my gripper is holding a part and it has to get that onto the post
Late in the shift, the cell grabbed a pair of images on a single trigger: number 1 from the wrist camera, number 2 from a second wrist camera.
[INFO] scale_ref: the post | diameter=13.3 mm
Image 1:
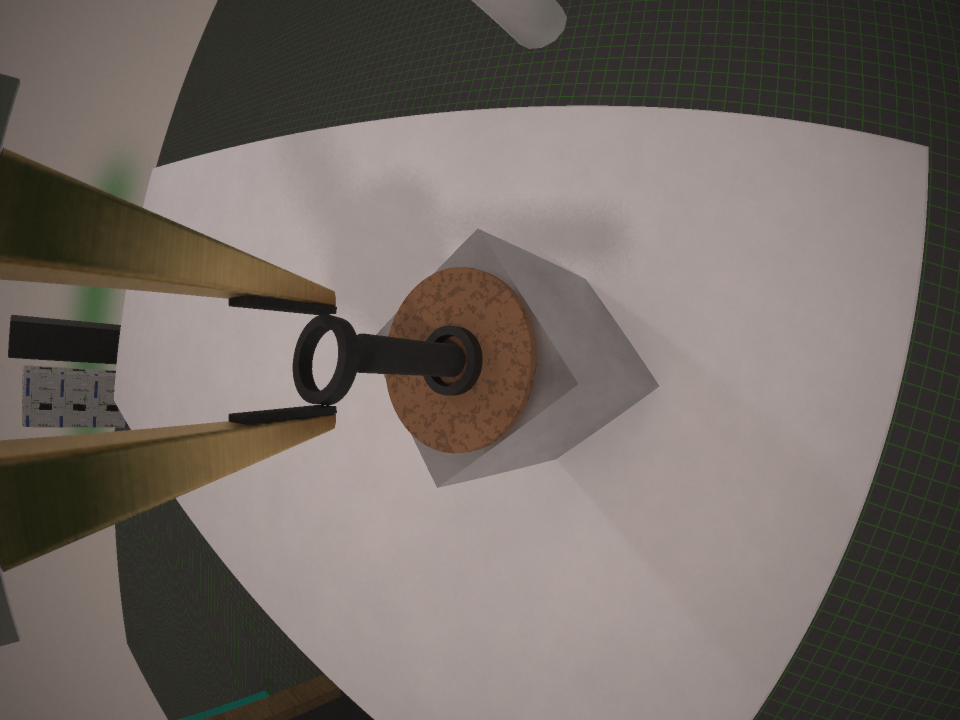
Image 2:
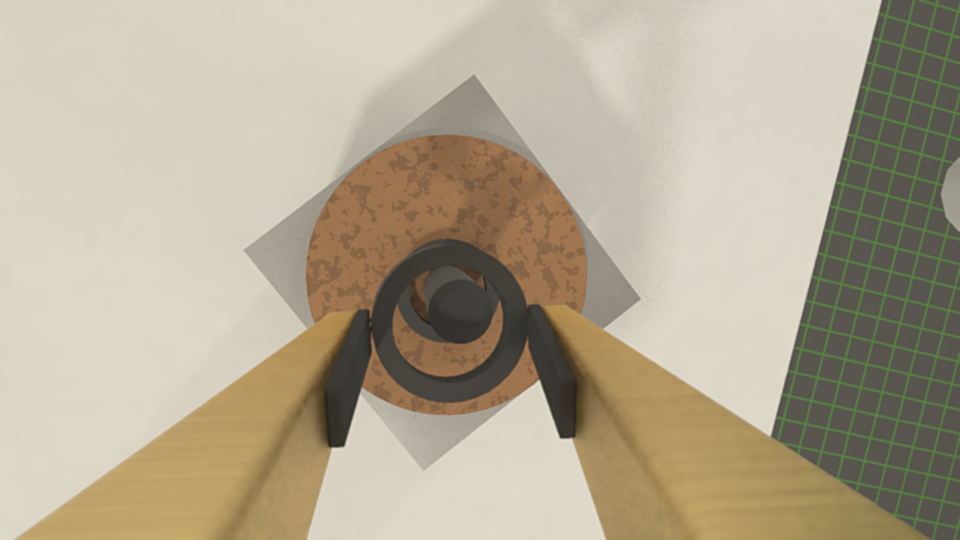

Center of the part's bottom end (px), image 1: (331, 361)
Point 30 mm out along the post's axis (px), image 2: (475, 336)
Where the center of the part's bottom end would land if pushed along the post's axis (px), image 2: (444, 313)
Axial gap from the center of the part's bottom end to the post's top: 10.2 mm
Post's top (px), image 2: (461, 313)
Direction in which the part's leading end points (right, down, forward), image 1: [0.58, 0.15, 0.80]
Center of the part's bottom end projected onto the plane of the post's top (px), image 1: (355, 362)
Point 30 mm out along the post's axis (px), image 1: (279, 346)
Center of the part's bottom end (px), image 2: (447, 320)

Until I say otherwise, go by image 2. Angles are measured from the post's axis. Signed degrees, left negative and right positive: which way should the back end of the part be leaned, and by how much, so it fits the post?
-5°
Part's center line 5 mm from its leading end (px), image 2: (451, 324)
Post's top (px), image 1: (356, 352)

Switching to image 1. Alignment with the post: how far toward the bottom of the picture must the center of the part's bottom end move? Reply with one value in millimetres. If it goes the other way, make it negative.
-3.4

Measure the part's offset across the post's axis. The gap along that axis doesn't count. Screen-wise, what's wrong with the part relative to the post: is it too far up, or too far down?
It's too far down on the screen.
